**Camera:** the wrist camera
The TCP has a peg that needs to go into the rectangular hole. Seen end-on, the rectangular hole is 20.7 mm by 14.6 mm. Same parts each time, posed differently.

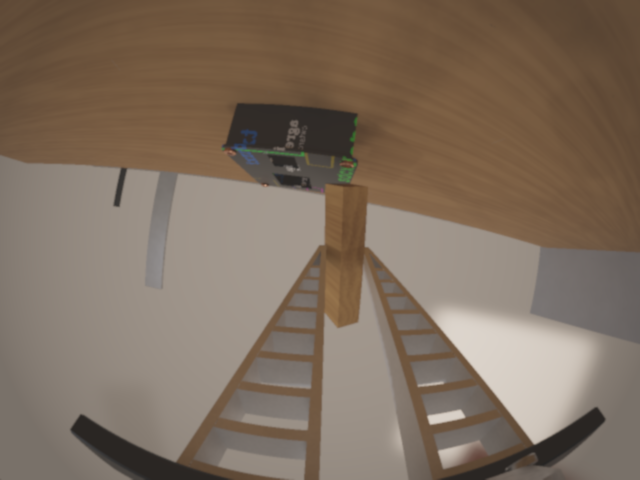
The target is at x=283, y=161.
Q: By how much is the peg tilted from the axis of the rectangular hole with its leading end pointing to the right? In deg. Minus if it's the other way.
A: -9
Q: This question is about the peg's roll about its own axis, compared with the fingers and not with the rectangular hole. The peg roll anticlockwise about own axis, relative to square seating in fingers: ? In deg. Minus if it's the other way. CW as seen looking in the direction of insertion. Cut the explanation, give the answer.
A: -25
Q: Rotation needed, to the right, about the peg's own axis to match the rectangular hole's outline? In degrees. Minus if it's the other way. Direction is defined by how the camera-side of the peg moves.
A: -26
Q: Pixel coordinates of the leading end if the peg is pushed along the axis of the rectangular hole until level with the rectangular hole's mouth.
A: x=347, y=170
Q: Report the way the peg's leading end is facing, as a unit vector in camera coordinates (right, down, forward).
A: [0.01, -0.96, -0.29]

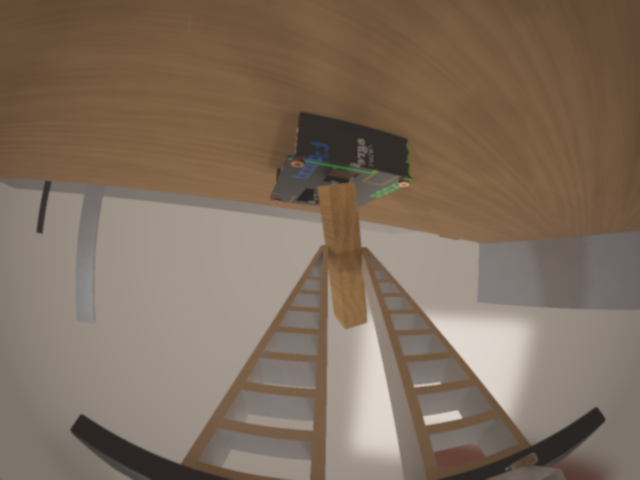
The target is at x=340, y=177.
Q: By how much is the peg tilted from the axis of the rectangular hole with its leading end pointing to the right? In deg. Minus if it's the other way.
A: -9
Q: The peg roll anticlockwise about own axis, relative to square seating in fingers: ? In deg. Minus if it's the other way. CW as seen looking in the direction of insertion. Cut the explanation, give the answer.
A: -17
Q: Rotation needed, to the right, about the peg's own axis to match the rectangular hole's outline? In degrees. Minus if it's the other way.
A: 2
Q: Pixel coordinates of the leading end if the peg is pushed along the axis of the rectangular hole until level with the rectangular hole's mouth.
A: x=335, y=176
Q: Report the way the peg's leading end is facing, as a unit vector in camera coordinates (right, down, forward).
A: [-0.13, -0.97, -0.21]

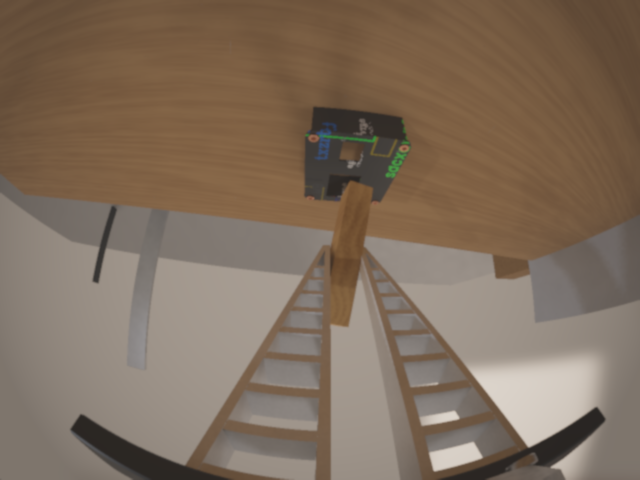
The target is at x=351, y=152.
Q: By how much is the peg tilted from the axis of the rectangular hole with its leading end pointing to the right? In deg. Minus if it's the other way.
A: 10
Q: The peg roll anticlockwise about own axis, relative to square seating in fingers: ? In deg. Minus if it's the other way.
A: -11
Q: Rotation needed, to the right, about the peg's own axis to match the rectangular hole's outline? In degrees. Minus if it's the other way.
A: -7
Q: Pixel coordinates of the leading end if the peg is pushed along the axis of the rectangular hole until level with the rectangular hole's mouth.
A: x=355, y=154
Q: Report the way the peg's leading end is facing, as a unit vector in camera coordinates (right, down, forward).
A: [0.22, -0.91, 0.35]

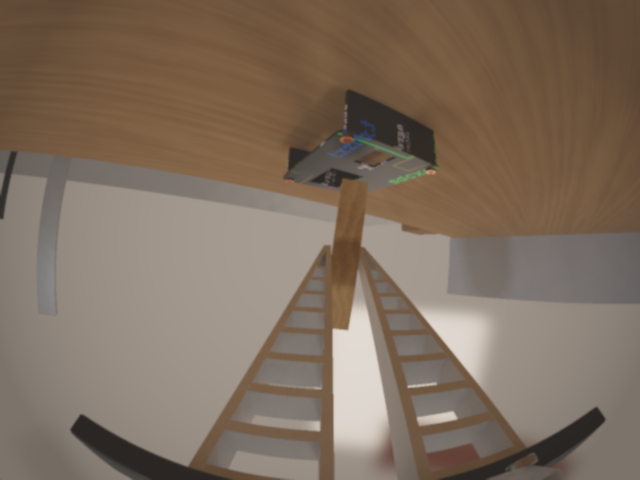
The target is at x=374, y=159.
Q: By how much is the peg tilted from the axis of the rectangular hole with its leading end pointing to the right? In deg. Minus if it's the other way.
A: 4
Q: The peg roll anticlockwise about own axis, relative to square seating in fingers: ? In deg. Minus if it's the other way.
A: 0
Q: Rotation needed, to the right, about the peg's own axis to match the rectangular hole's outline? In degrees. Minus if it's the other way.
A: 27
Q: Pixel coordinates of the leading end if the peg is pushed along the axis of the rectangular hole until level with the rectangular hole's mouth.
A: x=354, y=166
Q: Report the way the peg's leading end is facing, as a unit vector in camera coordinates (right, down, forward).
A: [0.14, -0.98, 0.13]

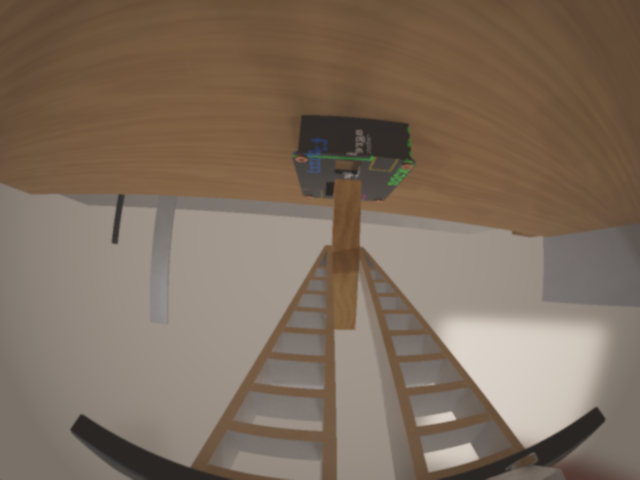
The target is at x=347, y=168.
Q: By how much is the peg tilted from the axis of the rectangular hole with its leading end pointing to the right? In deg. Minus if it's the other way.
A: 0
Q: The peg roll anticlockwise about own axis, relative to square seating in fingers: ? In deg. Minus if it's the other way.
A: 0
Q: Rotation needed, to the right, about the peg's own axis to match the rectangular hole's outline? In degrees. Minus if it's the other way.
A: 0
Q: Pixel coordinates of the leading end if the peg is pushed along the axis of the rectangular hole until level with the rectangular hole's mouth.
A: x=347, y=168
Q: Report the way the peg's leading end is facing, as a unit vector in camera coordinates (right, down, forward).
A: [0.05, -0.99, 0.11]

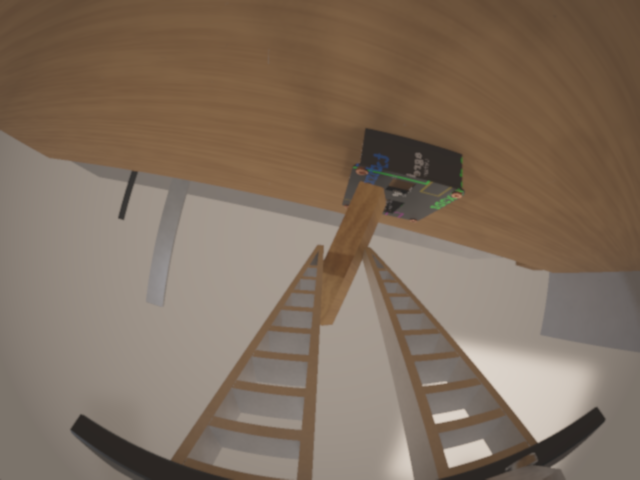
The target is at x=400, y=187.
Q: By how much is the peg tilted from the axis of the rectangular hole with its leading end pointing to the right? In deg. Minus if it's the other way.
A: 13
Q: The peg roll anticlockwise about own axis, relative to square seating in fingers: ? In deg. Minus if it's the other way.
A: 20
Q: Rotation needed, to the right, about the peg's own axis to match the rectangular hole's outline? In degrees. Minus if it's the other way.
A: 20
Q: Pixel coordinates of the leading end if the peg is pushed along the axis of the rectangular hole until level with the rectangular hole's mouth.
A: x=375, y=180
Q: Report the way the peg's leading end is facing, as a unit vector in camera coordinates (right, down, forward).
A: [0.42, -0.89, 0.15]

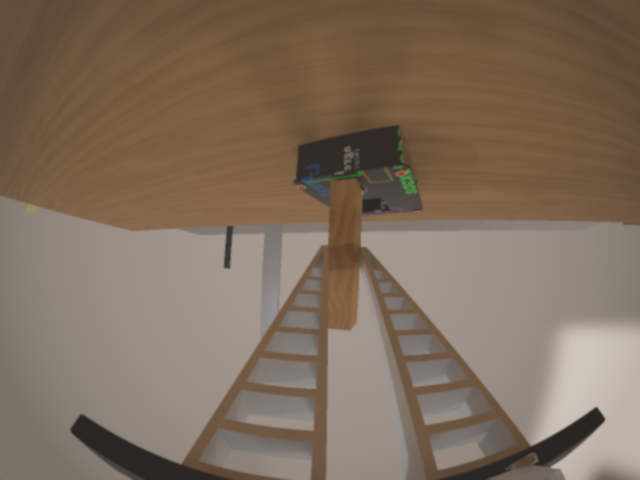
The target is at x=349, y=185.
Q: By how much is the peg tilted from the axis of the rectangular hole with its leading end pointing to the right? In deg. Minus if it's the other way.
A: 1
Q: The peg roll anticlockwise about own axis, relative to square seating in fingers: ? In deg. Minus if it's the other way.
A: 18
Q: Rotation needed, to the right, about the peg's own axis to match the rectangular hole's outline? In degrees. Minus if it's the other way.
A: -9
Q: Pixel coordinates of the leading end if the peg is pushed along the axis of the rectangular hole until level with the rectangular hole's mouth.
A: x=347, y=183
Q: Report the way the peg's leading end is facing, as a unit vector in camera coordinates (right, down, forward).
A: [0.05, -0.99, 0.11]

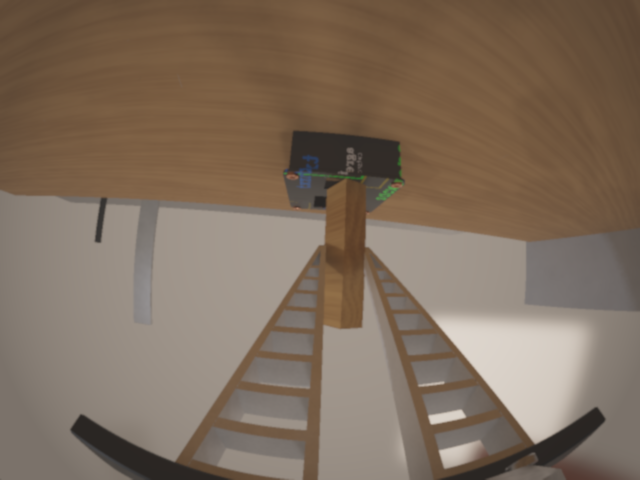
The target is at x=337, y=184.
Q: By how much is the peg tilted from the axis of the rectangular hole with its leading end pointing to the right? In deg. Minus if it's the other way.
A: 0
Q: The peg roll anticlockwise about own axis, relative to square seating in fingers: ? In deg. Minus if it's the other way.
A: -30
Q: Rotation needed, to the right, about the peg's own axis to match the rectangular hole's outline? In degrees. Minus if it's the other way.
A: -26
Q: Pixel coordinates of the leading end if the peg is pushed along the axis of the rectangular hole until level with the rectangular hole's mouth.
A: x=346, y=185
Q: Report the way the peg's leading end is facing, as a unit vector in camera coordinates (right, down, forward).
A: [0.06, -0.98, 0.21]
